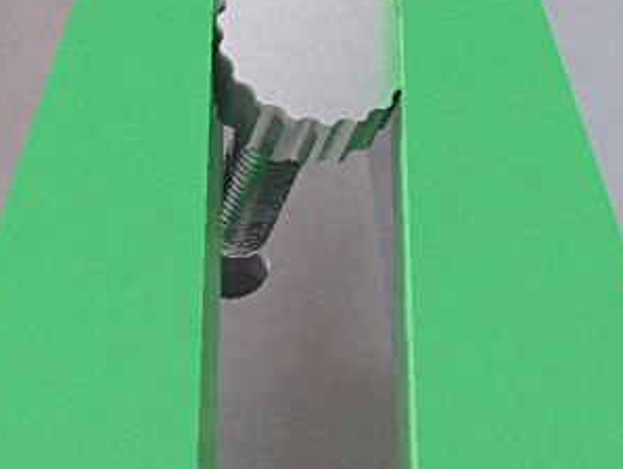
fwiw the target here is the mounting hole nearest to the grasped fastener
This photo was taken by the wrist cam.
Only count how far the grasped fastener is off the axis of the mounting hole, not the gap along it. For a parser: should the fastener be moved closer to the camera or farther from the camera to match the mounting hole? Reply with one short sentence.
It should be moved farther from the camera.
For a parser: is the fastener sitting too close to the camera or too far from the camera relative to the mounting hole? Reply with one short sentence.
It is too close to the camera.
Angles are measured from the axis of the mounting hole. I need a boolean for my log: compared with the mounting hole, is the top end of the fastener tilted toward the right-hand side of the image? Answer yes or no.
yes
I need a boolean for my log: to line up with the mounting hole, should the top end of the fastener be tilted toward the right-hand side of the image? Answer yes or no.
no
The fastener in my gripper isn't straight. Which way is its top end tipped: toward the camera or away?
Toward the camera.
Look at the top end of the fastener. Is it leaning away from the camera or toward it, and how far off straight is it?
Toward the camera, 2 degrees
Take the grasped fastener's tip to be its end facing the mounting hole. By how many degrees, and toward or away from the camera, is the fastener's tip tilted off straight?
2 degrees, away from the camera.
